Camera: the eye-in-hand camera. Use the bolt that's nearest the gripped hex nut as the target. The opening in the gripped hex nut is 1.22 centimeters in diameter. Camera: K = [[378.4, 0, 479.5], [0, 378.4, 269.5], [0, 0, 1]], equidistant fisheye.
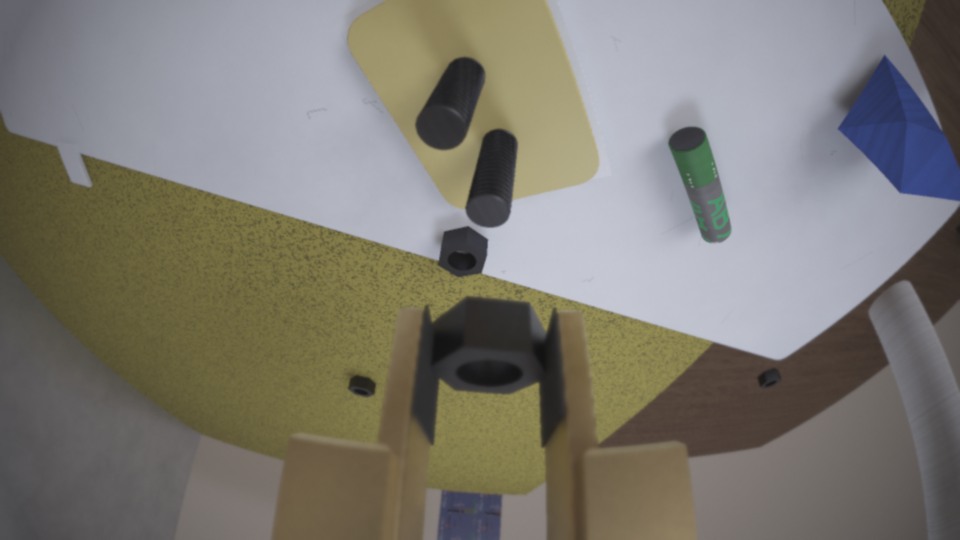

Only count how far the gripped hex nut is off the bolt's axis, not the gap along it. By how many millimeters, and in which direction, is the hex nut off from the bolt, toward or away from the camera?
2.3 mm toward the camera

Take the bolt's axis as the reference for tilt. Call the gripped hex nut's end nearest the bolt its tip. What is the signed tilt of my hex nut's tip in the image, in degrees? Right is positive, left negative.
-5.8°

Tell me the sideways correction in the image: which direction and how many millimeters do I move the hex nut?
Left, 4.5 mm

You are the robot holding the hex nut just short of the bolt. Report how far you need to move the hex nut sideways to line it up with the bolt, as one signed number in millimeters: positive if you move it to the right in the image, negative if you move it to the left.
-4.5 mm

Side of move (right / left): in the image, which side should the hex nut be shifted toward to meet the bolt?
Left
